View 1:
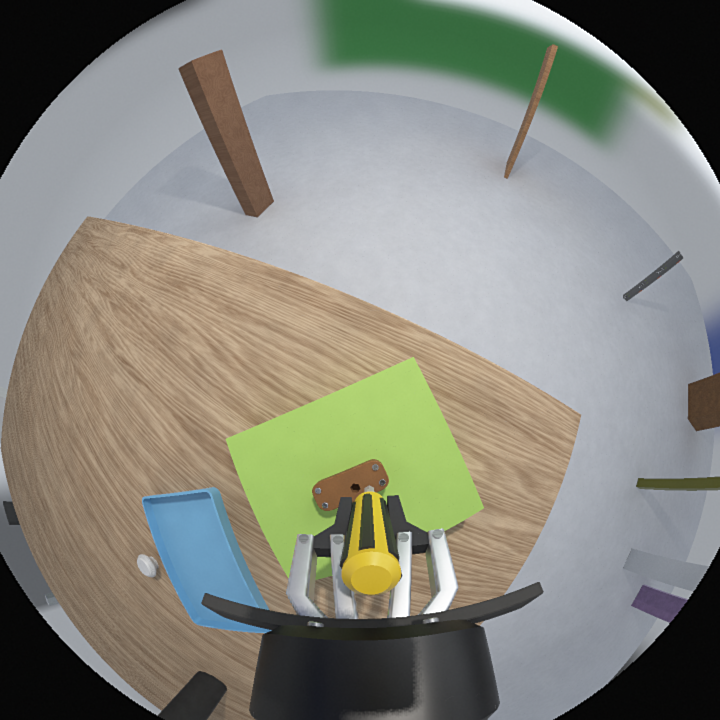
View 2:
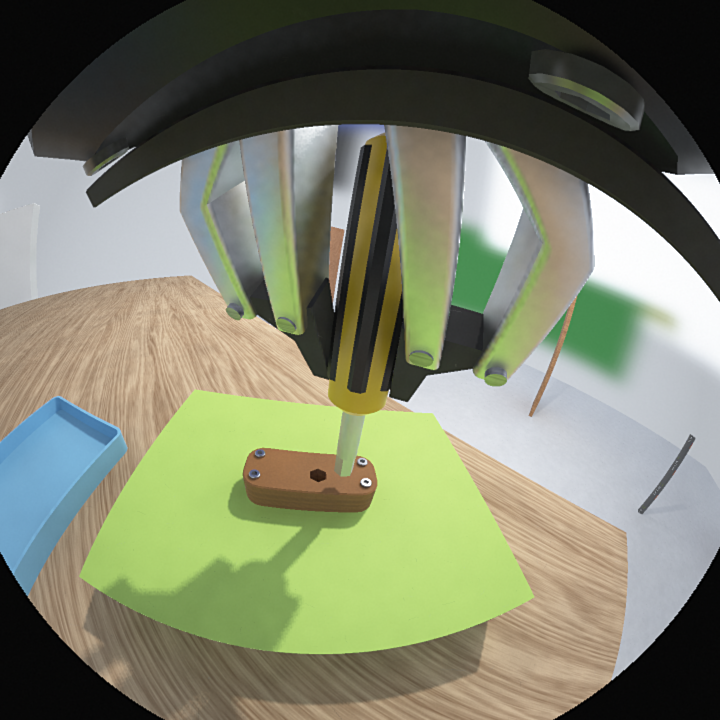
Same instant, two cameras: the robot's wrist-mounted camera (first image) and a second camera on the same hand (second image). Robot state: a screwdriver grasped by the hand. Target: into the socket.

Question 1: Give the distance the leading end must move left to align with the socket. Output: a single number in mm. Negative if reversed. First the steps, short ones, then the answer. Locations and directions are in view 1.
Leading end at (369, 490), socket at (355, 488)
Gap along the axis ≈ 7.9 mm
Pushed straight in, it lands at (369, 487)
Its miss has a component of 13.9 px right
Scale that way ≈ 1.42 px/mm
Offset = 13.9 / 1.42 = 9.8 mm
=> +9.8

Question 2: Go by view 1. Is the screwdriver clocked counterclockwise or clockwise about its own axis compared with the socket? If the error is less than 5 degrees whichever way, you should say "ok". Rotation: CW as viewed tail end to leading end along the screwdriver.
clockwise

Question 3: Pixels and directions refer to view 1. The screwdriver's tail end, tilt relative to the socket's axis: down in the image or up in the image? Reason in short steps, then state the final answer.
Leading end at (369, 490)
50 mm back along its center line: (369, 516)
If it were straight, that would be at (369, 511)
The difference has a component of 4.5 px down in the image
At about 1.86 px/mm, that's 4.5 / 1.86 = 2.4 mm
Its tail end leans asin(2.4 / 50) = 3° that way, so its leading end points up in the image
=> down

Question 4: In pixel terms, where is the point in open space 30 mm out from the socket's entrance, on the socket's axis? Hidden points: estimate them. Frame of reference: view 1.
(352, 498)

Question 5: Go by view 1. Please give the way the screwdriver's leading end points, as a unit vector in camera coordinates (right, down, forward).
[0.03, 0.23, 0.97]

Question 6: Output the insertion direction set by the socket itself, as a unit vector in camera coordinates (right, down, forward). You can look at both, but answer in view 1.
[0.04, 0.27, 0.96]

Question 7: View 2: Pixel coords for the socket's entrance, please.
(318, 475)

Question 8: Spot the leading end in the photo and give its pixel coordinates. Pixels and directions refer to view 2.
(343, 470)

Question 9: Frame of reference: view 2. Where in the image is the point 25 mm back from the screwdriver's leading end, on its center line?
(352, 420)

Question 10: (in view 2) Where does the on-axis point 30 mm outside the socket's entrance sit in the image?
(324, 416)

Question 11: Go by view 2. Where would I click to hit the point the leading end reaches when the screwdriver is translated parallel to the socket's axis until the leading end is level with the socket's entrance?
(340, 483)

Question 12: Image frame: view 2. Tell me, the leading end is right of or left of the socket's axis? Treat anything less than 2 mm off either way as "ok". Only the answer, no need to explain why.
right

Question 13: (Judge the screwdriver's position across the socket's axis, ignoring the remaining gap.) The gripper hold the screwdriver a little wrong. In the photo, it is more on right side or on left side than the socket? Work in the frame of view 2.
Right side
